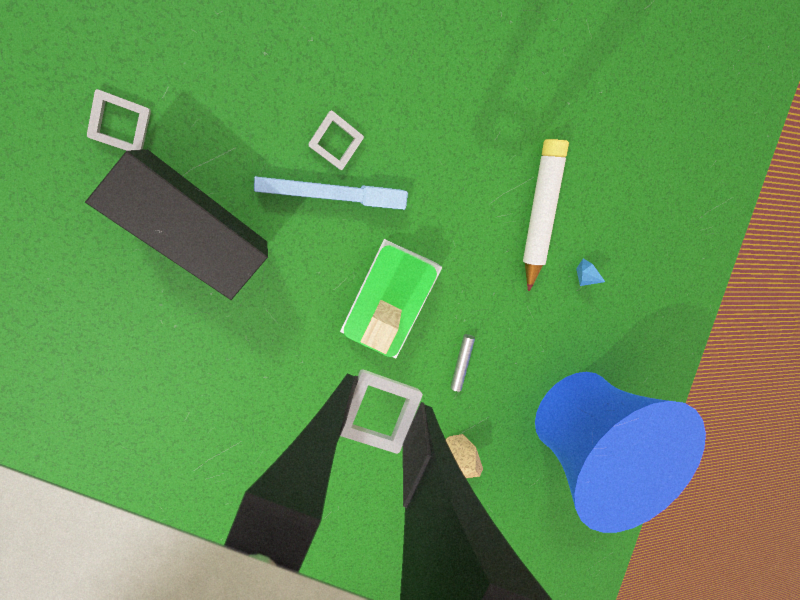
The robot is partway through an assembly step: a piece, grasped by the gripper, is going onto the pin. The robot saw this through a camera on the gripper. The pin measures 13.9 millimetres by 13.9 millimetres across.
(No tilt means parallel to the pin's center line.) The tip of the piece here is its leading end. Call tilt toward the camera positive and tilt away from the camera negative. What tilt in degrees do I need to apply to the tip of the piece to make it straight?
+9°

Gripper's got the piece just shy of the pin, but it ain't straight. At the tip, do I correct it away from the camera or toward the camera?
Toward

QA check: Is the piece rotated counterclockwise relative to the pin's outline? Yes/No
Yes

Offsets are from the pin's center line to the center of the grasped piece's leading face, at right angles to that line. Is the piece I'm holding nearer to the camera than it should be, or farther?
It's farther than it should be.

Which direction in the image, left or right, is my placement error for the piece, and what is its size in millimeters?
Right, 7 mm

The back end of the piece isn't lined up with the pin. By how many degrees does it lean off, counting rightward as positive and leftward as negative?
+12°

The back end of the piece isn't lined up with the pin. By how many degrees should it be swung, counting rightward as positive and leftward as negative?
-12°

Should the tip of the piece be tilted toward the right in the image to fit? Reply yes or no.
yes
